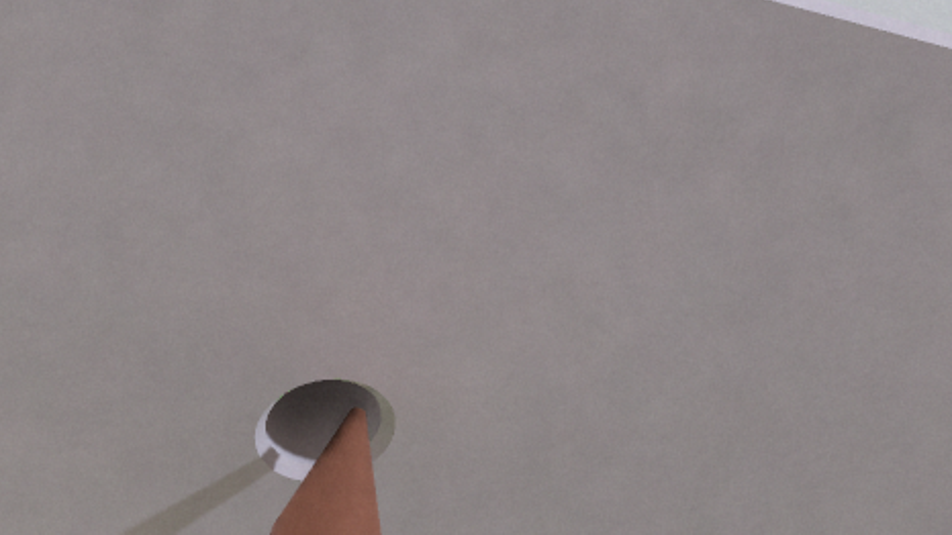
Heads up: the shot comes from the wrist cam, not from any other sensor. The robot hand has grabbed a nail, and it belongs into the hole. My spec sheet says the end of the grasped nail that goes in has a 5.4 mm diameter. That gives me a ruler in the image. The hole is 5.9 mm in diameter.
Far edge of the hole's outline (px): (334, 471)
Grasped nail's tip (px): (357, 413)
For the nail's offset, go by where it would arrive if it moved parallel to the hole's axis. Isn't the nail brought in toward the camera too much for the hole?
Yes
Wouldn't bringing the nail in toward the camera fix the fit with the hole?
No
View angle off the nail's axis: 50.7°
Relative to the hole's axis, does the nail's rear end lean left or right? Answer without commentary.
Left
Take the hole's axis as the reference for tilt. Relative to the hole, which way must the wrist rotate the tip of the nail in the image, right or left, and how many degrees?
Left, 20.7 degrees
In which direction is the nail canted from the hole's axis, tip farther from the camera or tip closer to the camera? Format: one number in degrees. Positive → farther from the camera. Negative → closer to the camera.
-1.3
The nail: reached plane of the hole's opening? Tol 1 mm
Yes
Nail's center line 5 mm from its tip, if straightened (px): (376, 489)
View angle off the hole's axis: 46.7°
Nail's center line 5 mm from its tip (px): (339, 493)
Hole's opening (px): (325, 431)
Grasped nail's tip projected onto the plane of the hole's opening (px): (356, 408)
